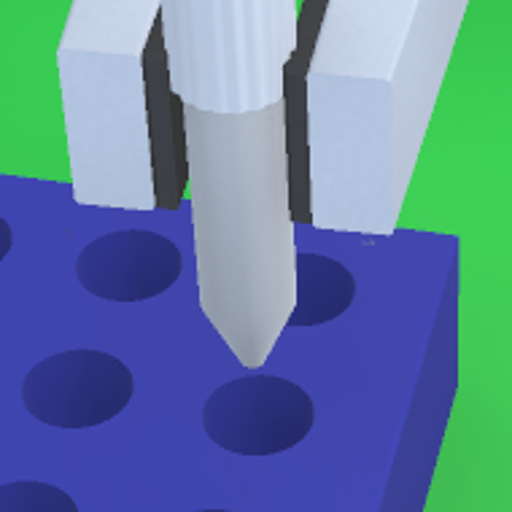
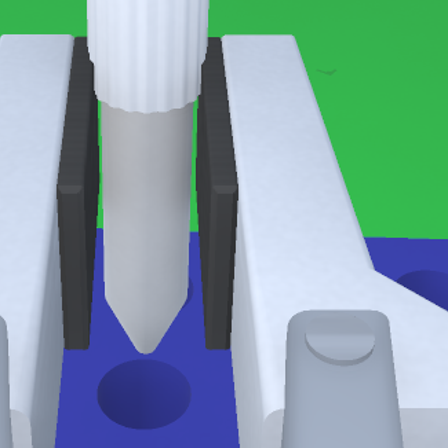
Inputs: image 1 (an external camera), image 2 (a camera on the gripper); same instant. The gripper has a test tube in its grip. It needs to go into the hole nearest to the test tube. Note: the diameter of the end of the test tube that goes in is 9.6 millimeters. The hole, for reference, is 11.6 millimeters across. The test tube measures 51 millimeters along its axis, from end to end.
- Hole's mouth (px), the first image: (258, 414)
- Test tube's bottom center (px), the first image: (252, 359)
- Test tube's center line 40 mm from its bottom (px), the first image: (231, 44)
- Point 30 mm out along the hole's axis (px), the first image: (243, 194)
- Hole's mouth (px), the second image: (144, 393)
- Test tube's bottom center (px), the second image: (145, 346)
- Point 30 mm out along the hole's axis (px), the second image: (144, 196)
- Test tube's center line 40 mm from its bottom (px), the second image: (147, 55)
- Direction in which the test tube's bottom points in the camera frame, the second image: [-0.01, 0.86, 0.51]
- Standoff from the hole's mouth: 0.8 cm
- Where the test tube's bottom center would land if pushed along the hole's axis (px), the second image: (145, 393)
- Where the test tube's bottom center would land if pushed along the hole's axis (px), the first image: (256, 414)
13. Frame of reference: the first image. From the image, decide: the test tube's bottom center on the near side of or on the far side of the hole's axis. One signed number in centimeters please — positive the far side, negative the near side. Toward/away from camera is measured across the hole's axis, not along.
0.0
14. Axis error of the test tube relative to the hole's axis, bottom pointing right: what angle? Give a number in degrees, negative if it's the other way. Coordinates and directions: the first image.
0
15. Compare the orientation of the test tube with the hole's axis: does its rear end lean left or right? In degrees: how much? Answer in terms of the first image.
0 degrees
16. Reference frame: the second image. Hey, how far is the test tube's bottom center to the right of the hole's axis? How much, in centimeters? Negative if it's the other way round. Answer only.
0.0
